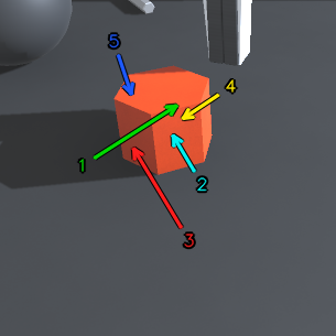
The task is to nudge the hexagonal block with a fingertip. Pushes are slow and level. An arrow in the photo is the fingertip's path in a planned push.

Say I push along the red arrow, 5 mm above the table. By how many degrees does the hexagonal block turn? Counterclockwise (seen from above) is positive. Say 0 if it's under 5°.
-40
